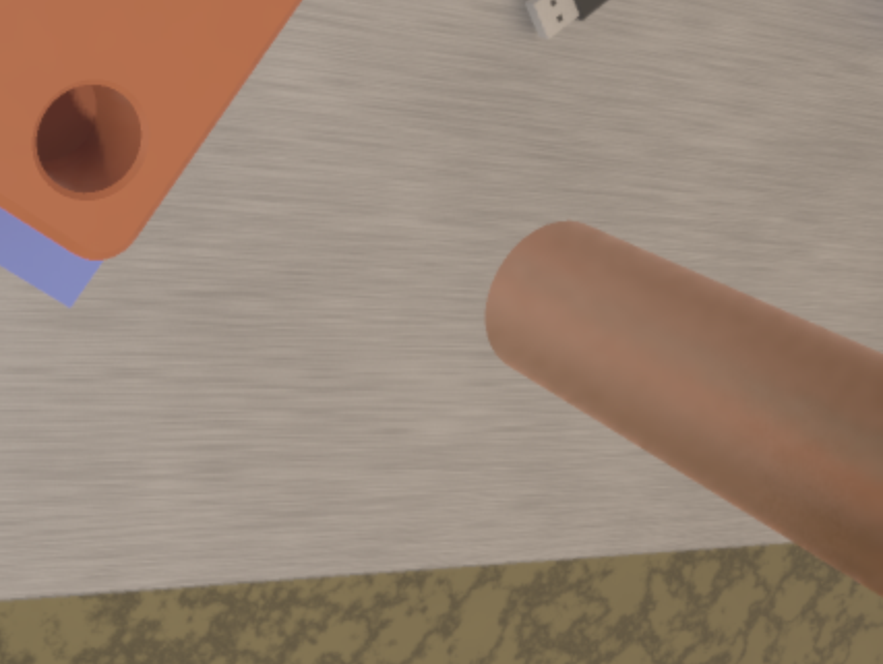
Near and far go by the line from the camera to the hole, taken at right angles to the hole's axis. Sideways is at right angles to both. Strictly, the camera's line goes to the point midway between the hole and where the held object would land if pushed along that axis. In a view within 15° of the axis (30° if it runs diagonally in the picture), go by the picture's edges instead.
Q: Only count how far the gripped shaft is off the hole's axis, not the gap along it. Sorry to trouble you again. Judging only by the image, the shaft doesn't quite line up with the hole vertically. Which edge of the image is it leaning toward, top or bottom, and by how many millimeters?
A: Top, 11.1 mm
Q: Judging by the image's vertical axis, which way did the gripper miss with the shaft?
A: Up
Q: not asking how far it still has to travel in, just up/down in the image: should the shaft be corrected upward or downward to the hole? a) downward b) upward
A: a
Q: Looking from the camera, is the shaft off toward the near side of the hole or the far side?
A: Far side
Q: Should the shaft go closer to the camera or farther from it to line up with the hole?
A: Closer
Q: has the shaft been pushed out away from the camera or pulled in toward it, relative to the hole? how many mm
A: pushed out away from the camera, 14.4 mm
